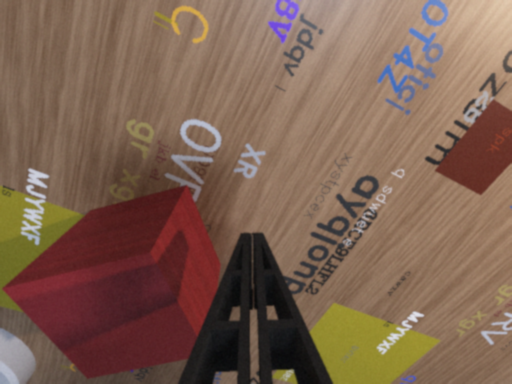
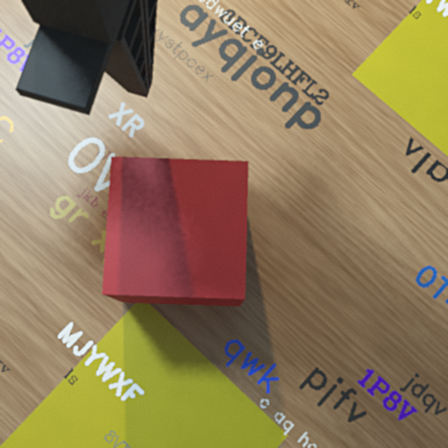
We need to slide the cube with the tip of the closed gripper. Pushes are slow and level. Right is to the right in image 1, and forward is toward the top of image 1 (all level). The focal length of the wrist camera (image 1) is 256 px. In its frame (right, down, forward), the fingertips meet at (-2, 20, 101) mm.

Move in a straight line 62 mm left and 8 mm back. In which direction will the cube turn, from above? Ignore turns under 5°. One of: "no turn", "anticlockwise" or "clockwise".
anticlockwise
